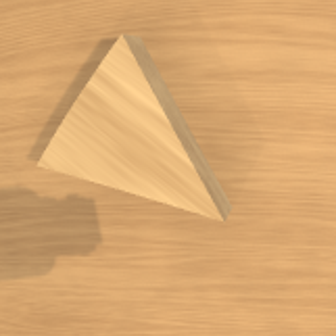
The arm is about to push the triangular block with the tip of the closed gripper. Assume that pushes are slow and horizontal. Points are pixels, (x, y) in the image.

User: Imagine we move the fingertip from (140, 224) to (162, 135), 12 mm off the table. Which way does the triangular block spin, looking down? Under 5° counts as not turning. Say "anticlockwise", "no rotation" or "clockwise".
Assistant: anticlockwise
